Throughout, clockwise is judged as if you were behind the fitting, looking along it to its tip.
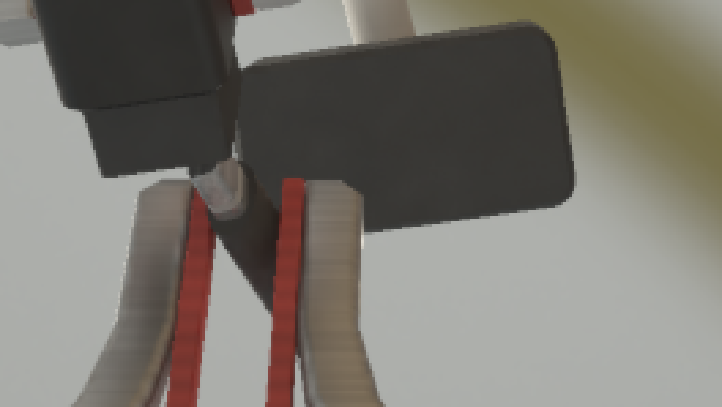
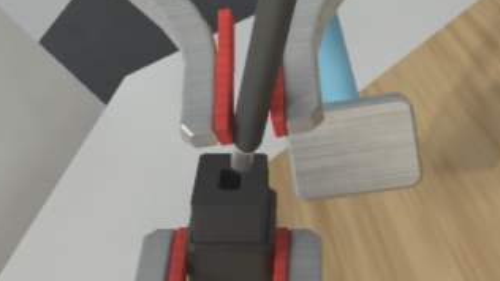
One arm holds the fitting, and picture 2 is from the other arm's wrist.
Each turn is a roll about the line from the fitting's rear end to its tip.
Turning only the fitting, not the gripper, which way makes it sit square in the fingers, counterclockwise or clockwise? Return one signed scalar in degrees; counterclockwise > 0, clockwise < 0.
4
